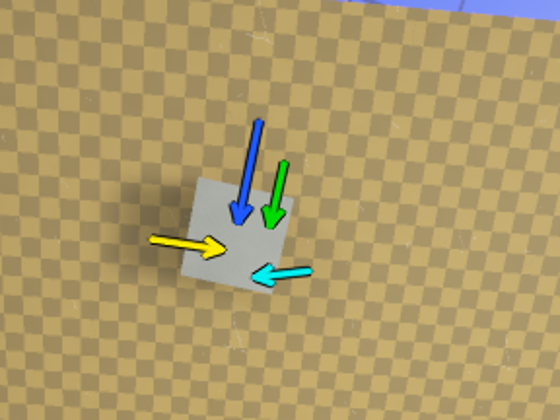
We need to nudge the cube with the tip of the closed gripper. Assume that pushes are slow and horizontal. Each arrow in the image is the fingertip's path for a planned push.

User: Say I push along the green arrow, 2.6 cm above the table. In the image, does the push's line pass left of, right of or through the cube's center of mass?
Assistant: Right of it

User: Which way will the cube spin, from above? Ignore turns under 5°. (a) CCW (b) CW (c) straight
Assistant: b
